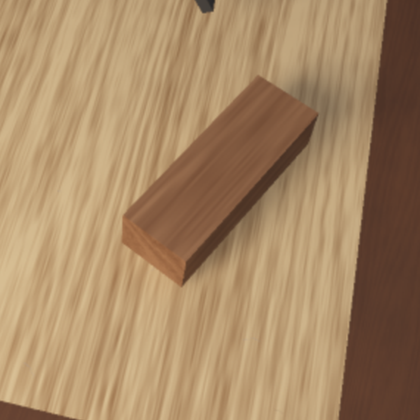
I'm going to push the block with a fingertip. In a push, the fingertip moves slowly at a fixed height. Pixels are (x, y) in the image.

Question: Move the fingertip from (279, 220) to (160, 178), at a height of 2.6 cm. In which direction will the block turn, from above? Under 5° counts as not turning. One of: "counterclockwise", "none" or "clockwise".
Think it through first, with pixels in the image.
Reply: In the image, it goes mostly left.
The center of mass is at (221, 177). Projected to the push's height, it's at (222, 172).
The push's line passes below the center of mass.
Pushing left, below the center of mass, turns it clockwise.
Answer: clockwise
